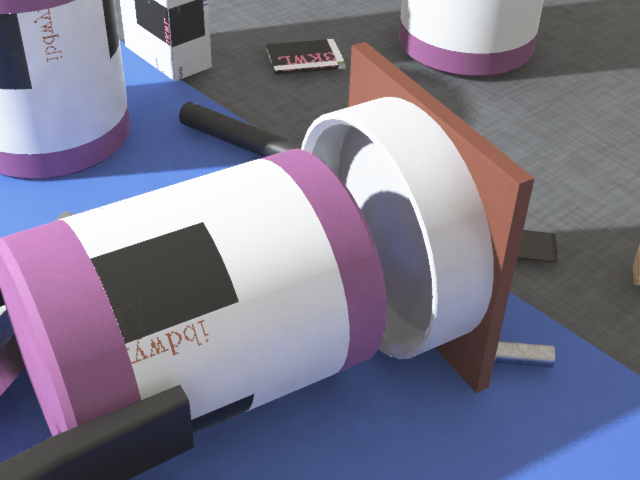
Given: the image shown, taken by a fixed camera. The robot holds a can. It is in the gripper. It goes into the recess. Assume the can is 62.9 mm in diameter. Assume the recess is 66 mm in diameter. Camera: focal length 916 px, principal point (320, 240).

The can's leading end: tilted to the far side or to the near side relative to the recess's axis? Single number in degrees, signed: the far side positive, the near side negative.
0

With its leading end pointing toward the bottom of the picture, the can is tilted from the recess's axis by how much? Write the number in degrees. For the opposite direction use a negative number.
0

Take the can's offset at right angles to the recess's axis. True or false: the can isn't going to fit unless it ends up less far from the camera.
True

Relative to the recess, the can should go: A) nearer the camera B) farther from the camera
A
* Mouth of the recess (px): (360, 238)
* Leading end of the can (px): (329, 254)
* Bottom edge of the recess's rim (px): (399, 347)
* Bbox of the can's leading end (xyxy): [280, 154, 386, 351]
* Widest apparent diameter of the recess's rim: 233 px
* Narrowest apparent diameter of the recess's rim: 101 px
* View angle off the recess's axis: 64 deg
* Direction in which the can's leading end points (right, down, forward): [0.86, -0.31, 0.40]
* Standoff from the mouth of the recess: 10 mm
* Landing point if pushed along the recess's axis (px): (357, 243)
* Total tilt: 0 deg
